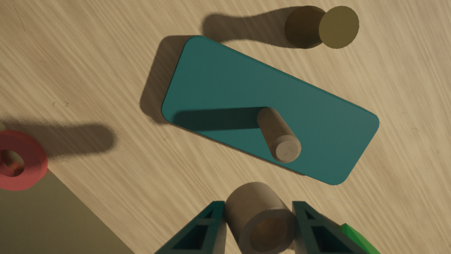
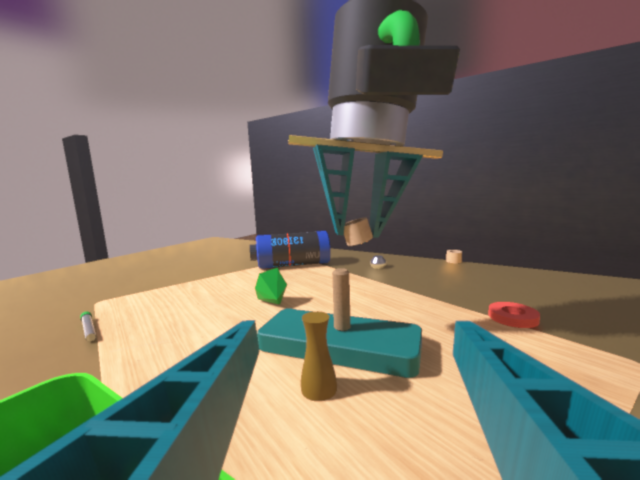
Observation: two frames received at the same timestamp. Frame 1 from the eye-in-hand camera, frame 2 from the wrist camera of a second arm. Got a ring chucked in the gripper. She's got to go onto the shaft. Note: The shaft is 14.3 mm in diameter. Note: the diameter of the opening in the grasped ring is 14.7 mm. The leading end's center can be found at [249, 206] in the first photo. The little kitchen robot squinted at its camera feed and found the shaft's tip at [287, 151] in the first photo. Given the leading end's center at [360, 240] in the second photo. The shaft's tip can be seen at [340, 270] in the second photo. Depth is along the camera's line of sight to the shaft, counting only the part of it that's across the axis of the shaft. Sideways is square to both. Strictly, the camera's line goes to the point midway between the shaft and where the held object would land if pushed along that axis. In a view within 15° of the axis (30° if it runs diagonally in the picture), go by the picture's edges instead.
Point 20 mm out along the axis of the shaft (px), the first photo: [299, 171]
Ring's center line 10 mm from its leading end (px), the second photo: [356, 230]
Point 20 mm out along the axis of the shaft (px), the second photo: [340, 246]
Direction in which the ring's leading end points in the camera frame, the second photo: [0.32, 0.93, 0.16]
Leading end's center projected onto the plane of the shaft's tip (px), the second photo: [360, 264]
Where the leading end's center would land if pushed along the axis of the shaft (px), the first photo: [244, 180]
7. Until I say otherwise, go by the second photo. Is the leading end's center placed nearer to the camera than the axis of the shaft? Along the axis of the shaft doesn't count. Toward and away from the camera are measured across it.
No
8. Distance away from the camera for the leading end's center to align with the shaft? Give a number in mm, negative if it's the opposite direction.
-17.3
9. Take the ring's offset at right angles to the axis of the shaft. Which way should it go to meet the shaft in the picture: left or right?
Left
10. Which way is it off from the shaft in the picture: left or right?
Right
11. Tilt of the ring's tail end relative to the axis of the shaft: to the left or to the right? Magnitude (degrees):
Left, 16°
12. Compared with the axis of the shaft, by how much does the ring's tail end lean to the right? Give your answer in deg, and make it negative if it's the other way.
-16
